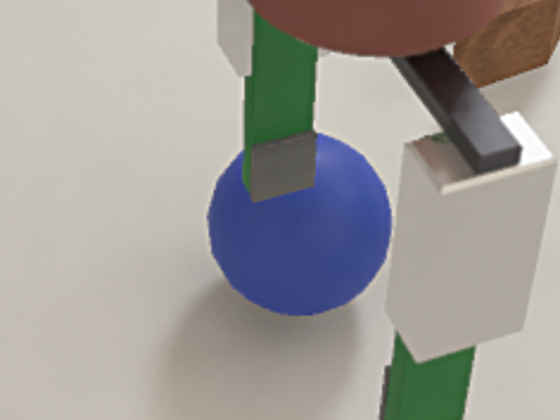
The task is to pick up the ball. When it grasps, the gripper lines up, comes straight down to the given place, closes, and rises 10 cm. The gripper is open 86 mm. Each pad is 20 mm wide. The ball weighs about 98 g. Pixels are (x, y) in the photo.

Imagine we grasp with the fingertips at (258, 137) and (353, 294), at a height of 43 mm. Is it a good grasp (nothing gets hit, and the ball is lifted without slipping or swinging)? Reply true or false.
true
